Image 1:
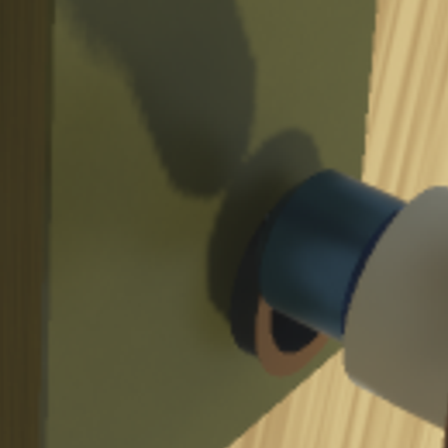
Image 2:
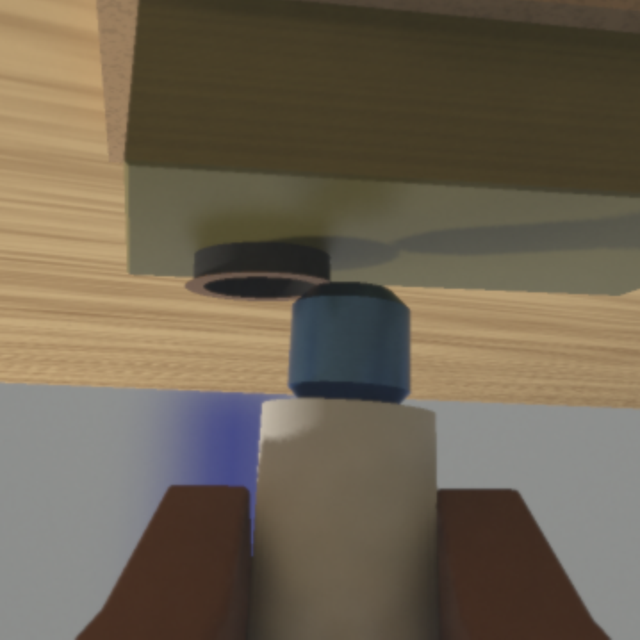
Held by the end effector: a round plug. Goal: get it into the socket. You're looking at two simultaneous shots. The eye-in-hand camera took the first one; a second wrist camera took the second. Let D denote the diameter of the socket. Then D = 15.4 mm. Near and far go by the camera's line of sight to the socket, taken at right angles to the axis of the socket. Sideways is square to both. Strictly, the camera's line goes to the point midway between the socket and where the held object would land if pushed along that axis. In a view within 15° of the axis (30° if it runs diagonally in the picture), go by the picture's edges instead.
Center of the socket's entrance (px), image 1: x=312, y=282
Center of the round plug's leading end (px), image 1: x=288, y=230
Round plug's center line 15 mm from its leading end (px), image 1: x=413, y=289
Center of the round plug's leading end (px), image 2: x=351, y=291
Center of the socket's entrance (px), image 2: x=261, y=287
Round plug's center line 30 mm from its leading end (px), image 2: x=344, y=563
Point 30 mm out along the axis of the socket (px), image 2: x=256, y=542
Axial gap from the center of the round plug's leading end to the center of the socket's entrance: 1.4 mm
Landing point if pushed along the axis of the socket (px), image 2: x=351, y=280
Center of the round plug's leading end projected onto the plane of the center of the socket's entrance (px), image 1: x=277, y=226

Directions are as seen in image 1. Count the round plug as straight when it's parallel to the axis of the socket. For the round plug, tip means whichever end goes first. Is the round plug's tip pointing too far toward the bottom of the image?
No

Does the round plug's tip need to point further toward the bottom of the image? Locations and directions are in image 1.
Yes

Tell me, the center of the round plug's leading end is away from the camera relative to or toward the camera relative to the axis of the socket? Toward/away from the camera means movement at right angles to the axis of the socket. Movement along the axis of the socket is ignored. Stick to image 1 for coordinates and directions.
Toward

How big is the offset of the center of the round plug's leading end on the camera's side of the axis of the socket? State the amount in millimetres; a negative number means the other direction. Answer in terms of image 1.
12.1

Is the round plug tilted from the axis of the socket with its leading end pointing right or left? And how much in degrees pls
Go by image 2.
Right, 3°
